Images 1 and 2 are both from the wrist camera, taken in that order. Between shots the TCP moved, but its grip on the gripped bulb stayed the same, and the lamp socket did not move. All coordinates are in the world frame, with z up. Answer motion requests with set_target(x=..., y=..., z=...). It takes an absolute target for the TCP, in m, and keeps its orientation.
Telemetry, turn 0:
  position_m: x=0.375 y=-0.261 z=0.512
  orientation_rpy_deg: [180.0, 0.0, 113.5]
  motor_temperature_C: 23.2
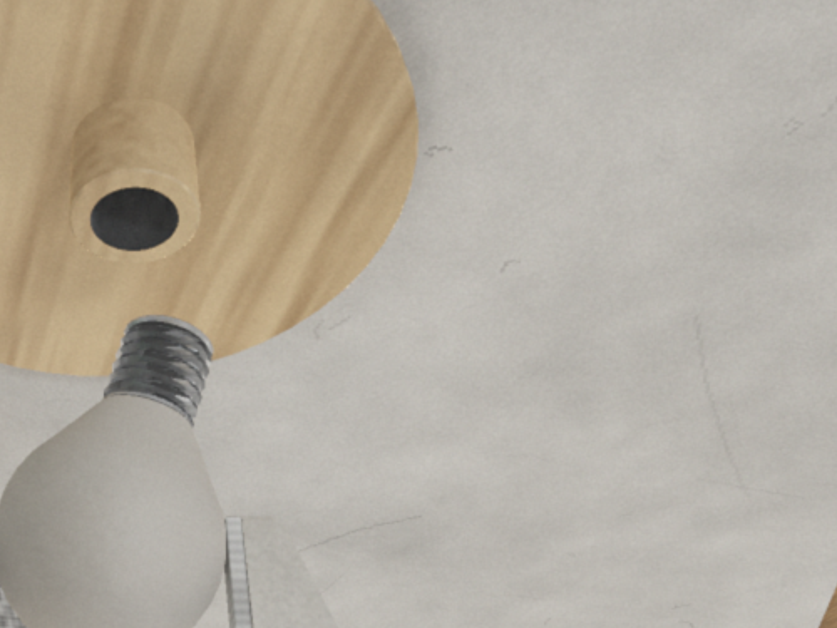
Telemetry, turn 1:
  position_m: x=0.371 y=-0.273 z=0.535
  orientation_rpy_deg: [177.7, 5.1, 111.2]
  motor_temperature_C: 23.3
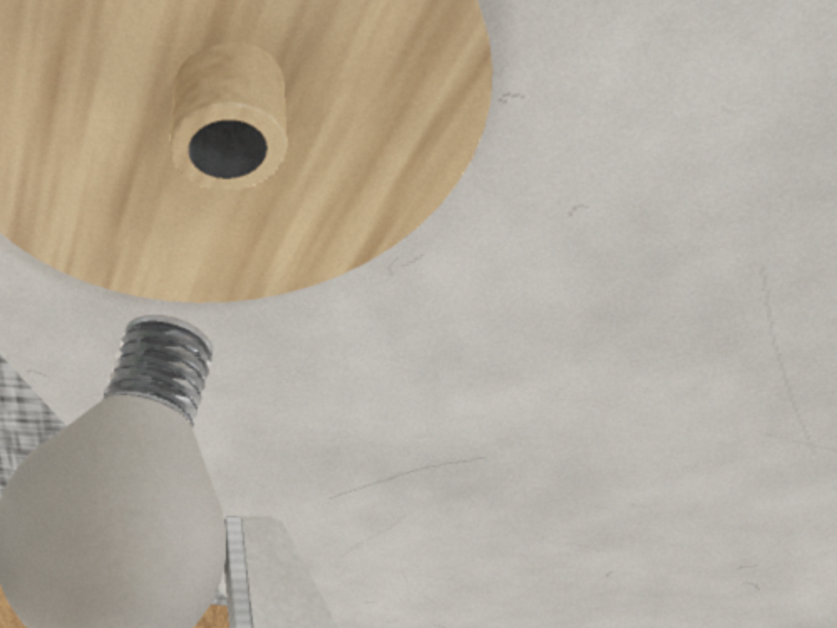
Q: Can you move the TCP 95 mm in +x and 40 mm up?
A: set_target(x=0.466, y=-0.273, z=0.575)

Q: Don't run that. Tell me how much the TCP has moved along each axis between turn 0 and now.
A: x=-0.004 y=-0.012 z=0.023
